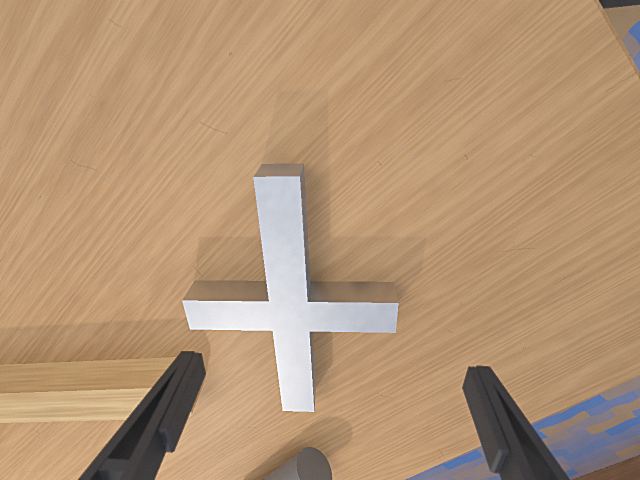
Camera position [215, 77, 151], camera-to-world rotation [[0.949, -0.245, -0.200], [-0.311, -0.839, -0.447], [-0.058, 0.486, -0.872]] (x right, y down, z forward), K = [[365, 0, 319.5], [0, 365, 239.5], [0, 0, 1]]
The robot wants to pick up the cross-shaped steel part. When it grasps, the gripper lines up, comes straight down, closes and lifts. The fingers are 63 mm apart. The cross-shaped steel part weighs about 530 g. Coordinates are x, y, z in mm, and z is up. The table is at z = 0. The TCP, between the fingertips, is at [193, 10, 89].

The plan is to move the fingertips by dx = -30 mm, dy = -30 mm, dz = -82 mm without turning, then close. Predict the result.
A finger hits the cross-shaped steel part on the way in.

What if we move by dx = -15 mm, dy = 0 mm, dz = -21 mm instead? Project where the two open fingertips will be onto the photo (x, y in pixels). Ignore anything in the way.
[183, 317] and [390, 327]
